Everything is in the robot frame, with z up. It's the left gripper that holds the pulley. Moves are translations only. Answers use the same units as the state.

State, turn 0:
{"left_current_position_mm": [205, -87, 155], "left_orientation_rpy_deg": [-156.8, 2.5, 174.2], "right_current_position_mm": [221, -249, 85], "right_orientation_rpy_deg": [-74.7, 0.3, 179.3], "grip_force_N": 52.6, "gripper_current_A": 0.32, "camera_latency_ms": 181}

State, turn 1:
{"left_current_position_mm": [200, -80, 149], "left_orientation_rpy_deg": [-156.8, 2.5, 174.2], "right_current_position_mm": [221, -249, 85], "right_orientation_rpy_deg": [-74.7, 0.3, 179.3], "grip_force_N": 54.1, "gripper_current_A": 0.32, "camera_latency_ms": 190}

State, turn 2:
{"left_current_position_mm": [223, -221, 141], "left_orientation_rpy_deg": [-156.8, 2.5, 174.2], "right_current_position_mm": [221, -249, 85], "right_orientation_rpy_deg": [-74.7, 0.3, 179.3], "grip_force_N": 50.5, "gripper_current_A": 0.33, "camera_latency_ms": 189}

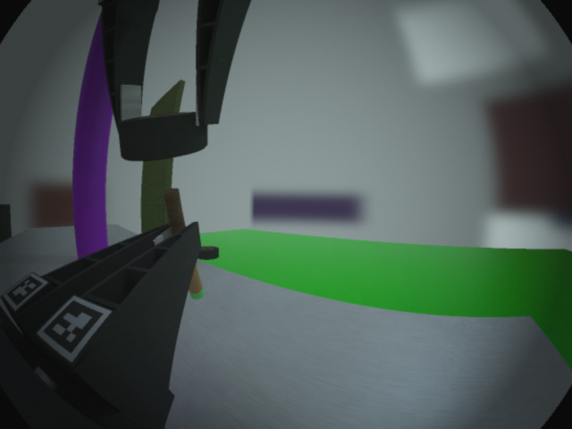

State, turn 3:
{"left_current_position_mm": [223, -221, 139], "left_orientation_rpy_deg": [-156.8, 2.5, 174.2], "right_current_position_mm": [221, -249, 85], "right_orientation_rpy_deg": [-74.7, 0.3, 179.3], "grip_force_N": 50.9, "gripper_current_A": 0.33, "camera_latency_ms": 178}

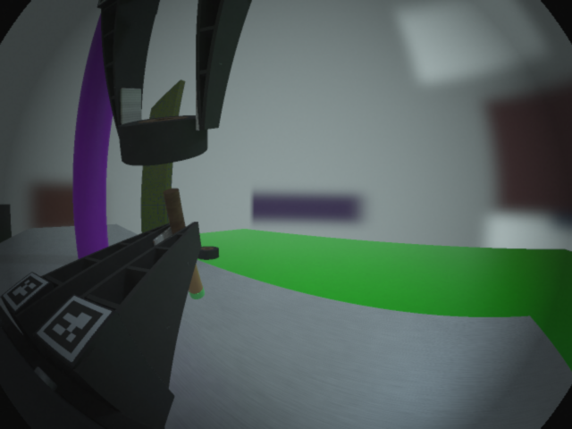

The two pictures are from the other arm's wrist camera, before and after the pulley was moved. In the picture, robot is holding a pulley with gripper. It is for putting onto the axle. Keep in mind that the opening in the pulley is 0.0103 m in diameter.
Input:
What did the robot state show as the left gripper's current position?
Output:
[223, -221, 139]

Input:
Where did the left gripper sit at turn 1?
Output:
[200, -80, 149]

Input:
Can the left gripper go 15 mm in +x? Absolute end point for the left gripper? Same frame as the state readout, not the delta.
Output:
[238, -221, 139]
